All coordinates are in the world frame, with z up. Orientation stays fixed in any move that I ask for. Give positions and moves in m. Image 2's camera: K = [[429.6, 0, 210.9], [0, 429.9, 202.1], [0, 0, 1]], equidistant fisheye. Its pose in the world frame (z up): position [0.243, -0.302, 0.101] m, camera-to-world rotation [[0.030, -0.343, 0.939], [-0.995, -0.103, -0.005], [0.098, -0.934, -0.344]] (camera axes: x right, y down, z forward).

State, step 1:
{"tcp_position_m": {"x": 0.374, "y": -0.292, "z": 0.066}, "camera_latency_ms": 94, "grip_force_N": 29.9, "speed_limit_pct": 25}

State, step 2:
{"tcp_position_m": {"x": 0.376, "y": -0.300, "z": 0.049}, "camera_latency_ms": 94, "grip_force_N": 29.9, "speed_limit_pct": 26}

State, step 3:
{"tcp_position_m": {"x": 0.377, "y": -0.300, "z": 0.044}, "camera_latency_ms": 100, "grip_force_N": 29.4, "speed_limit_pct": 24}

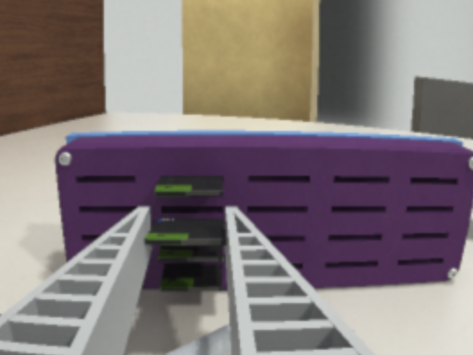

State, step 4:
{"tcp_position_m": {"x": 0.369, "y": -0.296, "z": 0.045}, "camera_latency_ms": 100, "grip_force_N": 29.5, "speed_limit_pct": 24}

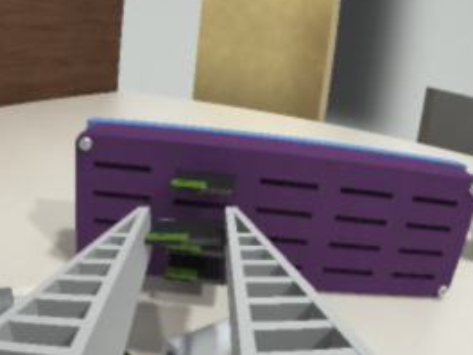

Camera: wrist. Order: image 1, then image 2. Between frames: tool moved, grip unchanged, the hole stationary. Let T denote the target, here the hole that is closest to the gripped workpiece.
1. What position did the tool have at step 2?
{"x": 0.376, "y": -0.300, "z": 0.049}
